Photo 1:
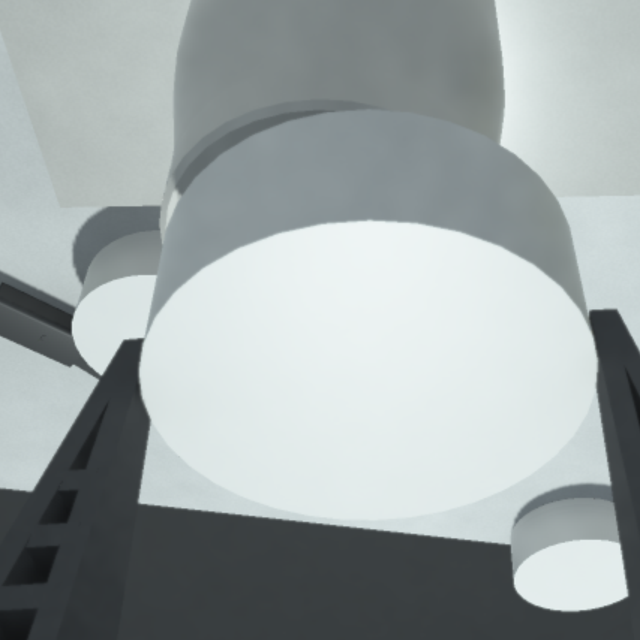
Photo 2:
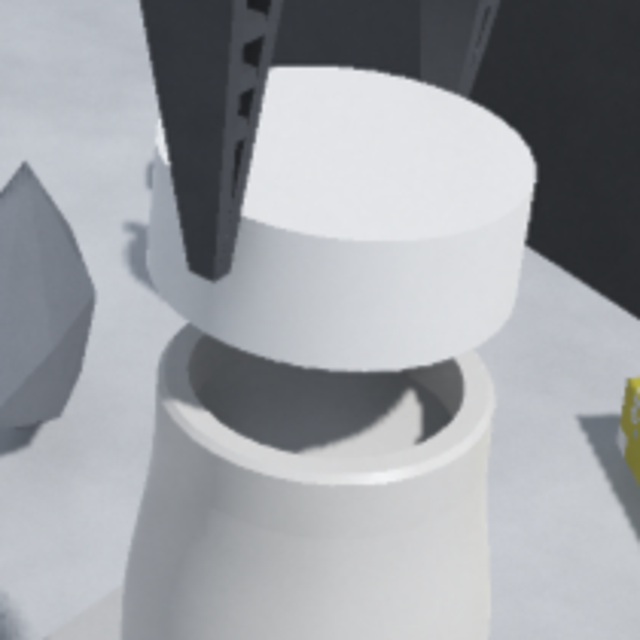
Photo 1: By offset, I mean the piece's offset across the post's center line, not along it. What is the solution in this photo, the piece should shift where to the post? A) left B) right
A
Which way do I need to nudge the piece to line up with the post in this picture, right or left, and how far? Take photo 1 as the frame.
Left, 5.4 mm
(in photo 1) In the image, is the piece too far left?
No
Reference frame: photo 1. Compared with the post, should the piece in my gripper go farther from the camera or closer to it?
It should go farther from the camera.
